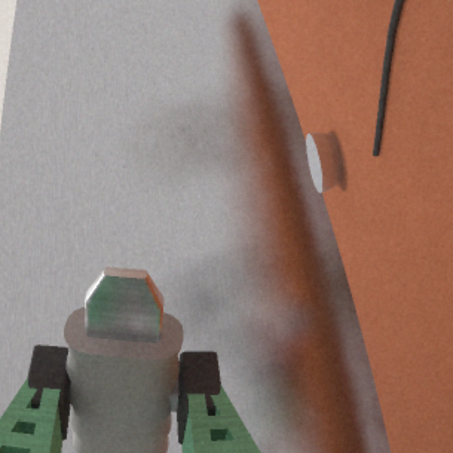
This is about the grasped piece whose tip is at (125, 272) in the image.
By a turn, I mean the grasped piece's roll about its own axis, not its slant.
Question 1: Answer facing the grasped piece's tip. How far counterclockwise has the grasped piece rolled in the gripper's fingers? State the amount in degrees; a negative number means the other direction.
-4
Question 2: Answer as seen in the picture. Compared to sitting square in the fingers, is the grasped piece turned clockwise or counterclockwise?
Clockwise
